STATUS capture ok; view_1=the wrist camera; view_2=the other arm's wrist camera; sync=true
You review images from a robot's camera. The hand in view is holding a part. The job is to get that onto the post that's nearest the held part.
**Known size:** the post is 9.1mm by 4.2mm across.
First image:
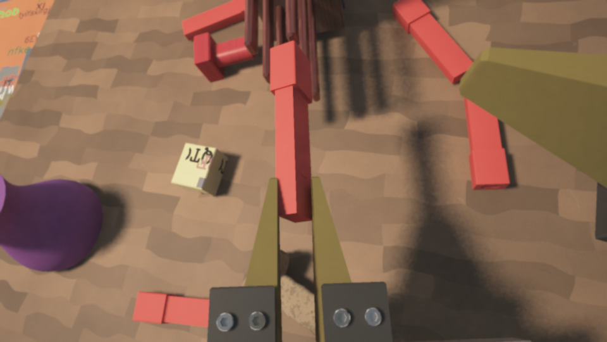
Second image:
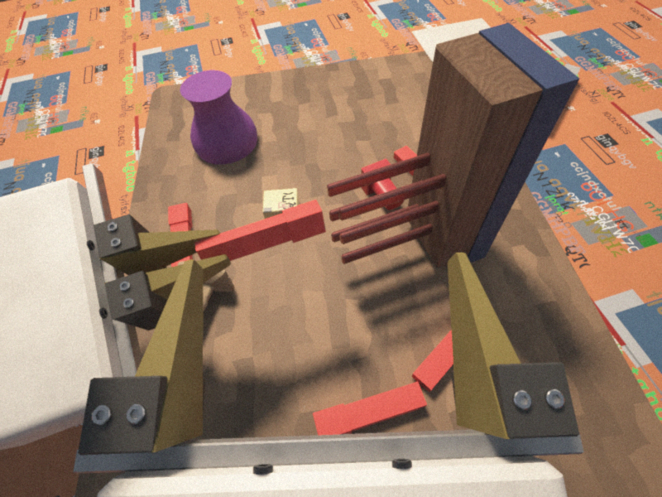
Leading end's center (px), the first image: (290, 55)
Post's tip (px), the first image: (292, 41)
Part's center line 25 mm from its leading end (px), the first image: (292, 111)
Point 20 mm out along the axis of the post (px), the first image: (294, 83)
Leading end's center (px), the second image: (321, 215)
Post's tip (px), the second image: (339, 215)
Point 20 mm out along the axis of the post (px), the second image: (304, 226)
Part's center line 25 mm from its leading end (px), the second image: (276, 230)
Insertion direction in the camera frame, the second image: [0.94, -0.32, 0.15]
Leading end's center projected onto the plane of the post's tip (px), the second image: (338, 210)
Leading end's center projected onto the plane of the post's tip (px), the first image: (290, 35)

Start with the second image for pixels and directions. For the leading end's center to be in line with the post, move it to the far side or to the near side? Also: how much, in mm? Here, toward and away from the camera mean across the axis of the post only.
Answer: 3 mm to the far side

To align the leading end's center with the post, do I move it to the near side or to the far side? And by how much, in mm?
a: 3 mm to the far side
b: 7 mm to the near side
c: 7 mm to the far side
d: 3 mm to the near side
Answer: a

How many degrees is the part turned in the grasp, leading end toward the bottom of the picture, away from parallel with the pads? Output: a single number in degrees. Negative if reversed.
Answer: 0

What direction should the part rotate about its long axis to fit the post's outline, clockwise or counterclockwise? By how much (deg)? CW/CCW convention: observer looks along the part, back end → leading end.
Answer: 11° clockwise

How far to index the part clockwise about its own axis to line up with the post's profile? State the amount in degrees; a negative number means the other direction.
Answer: 11

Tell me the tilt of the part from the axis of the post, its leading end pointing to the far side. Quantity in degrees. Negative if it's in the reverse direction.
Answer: 0

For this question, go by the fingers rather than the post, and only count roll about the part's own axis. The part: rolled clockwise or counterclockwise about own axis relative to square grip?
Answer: Counterclockwise
